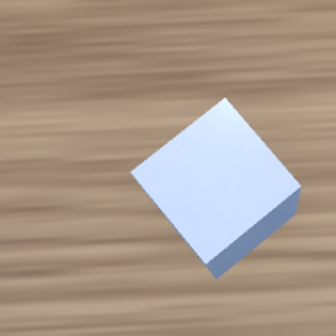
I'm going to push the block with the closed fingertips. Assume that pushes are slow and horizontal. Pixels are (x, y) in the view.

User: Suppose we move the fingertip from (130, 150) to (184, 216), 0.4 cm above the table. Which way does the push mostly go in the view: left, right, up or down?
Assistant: down

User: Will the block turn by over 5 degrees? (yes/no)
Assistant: yes
